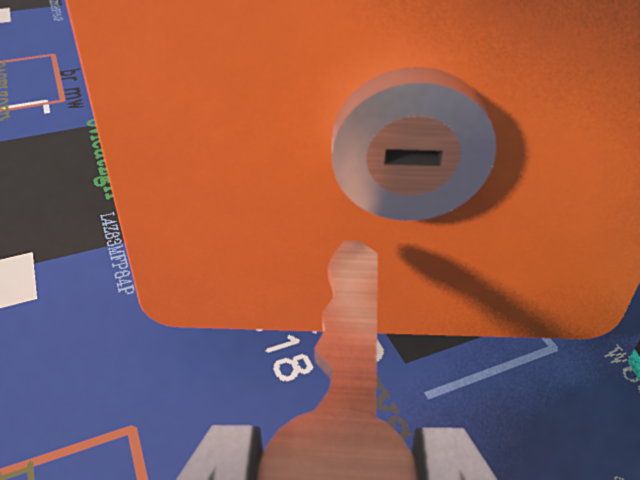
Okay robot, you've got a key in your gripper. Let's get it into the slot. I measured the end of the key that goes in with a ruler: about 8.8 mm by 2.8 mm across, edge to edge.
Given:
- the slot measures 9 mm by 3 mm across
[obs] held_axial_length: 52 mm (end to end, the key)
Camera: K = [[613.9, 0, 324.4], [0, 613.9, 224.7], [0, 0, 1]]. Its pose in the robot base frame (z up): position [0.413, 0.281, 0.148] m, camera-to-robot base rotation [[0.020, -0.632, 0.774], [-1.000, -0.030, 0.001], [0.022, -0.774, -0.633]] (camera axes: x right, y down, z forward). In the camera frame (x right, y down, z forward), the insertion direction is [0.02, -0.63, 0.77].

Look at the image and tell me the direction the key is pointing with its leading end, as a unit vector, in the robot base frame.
[1.00, -0.05, -0.01]

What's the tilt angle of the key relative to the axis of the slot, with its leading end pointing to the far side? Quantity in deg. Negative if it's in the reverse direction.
1

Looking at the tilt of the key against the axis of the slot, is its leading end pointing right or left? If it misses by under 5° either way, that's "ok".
ok

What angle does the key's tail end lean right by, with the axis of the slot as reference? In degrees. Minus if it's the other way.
-3

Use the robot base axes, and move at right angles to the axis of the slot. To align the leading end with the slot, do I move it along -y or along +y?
-y

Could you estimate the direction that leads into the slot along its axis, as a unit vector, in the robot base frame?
[1.00, 0.00, 0.00]

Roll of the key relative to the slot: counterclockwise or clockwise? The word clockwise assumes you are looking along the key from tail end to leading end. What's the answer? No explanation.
Counterclockwise

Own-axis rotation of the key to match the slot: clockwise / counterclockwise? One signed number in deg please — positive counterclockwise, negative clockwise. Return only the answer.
-2

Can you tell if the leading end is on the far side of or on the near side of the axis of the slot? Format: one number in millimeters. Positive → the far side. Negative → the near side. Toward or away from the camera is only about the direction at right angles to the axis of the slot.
15.2

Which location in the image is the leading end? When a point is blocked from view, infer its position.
(351,247)

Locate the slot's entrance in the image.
(413,157)

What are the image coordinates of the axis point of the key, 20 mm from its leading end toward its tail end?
(346,335)

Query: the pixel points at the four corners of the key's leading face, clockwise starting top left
(344,240), (359,241), (359,253), (344,252)

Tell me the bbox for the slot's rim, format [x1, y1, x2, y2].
[383, 148, 443, 166]

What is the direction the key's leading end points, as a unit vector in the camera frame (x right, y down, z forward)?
[0.07, -0.62, 0.78]

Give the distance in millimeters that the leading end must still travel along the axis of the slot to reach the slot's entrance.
2.8 mm

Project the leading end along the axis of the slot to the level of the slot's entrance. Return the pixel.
(351,236)
